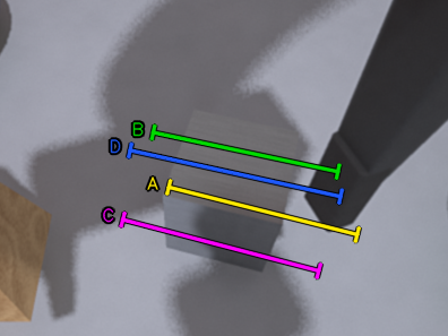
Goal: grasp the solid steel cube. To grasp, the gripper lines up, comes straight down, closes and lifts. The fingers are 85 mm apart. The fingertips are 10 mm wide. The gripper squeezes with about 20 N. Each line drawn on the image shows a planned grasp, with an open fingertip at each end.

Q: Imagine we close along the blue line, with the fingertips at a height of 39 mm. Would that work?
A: Yes.
